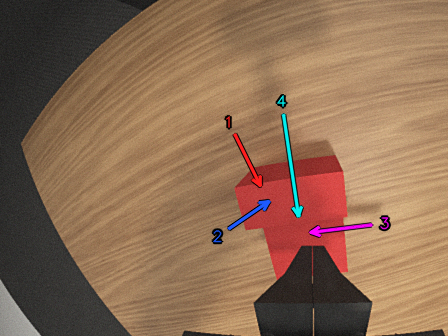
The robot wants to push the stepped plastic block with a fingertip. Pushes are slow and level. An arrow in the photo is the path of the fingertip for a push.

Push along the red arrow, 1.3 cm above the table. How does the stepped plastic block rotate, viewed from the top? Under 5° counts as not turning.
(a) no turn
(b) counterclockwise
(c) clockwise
b
